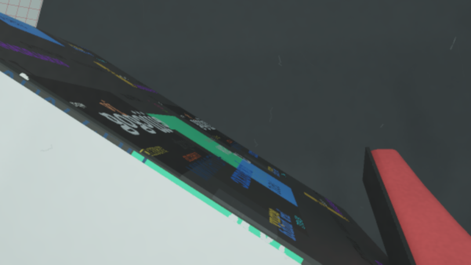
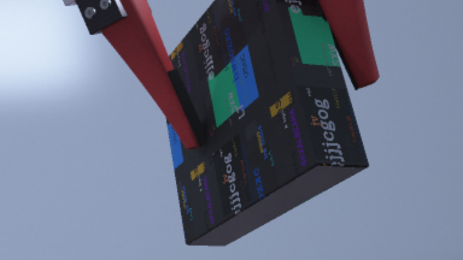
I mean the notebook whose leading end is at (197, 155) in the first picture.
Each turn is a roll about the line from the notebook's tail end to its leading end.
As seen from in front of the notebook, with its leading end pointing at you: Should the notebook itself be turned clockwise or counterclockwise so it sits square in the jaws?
Clockwise
